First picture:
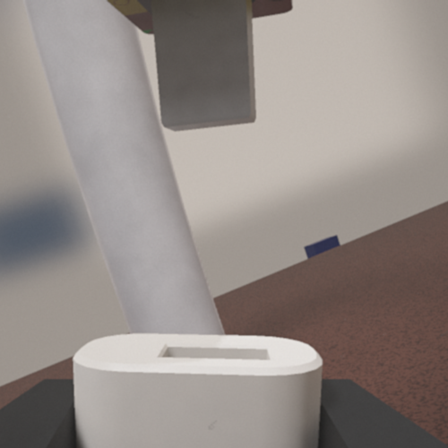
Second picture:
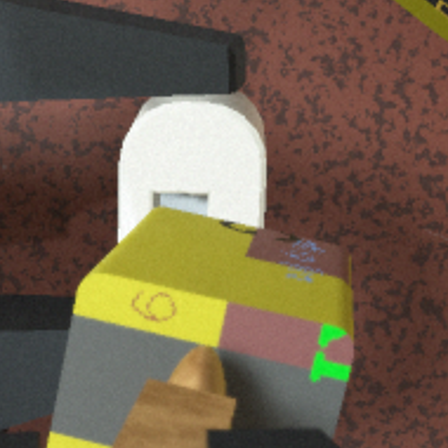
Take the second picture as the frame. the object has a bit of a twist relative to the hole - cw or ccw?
cw
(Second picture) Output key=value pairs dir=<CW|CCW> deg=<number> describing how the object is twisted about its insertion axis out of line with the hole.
dir=CW deg=10
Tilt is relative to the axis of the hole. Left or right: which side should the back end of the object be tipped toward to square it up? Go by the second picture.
Right
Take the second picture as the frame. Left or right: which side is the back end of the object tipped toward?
Left
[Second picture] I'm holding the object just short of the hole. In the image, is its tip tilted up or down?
Down
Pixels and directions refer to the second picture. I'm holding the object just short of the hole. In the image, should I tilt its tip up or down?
Up
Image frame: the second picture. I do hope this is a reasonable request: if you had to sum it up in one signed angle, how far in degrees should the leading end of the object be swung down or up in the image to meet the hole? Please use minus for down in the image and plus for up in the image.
+4°
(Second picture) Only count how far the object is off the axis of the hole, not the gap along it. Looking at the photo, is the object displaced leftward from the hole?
No
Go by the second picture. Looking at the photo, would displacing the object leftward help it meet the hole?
Yes
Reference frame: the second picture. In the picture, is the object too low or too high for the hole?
It's too high in the picture.
